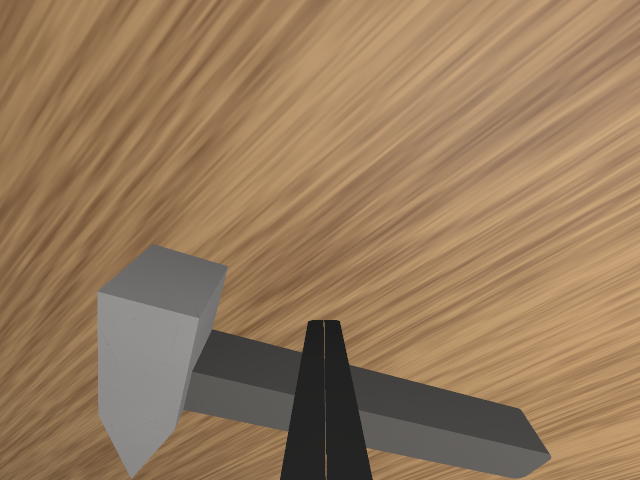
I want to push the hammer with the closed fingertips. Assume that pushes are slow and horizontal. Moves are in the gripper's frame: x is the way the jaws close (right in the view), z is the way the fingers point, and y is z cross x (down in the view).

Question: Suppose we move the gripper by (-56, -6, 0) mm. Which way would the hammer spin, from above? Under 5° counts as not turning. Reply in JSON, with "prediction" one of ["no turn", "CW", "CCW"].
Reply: {"prediction": "CCW"}

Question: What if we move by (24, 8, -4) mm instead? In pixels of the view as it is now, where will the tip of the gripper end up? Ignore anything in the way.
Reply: (391, 351)

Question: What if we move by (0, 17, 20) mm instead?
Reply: (323, 321)
